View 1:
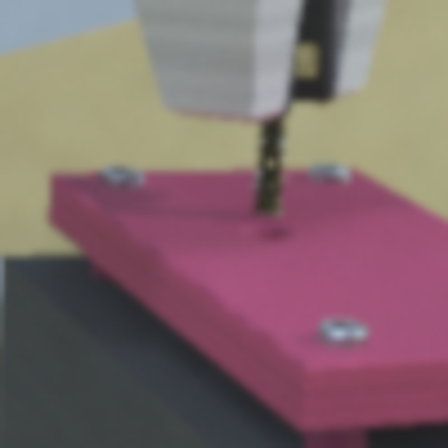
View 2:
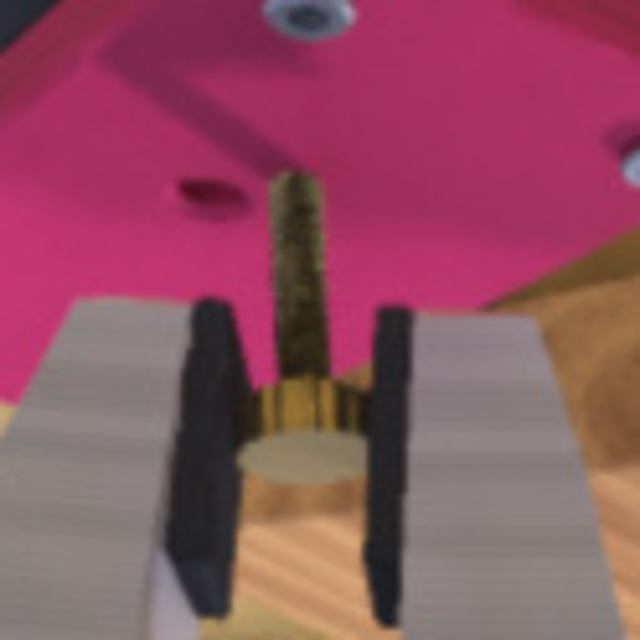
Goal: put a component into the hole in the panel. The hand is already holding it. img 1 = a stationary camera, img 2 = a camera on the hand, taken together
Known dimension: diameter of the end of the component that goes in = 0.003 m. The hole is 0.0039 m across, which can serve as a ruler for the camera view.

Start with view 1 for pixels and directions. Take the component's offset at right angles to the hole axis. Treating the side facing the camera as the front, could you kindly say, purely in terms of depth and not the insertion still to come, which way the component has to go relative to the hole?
Toward the front
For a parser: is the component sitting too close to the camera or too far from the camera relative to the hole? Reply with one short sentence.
It is too far from the camera.
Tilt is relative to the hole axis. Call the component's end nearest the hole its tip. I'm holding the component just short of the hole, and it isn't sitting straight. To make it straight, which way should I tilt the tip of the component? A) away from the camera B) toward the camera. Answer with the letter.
A
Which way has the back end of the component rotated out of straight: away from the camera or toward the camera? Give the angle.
Away from the camera, 7.1°
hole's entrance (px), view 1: [267, 232]
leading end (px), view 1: [266, 214]
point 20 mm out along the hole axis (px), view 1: [280, 22]
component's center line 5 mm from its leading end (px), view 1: [270, 162]
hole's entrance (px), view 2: [208, 201]
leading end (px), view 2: [294, 184]
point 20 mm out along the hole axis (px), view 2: [173, 533]
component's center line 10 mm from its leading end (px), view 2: [302, 345]
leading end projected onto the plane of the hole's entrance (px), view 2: [295, 179]
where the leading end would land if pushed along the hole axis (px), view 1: [266, 217]
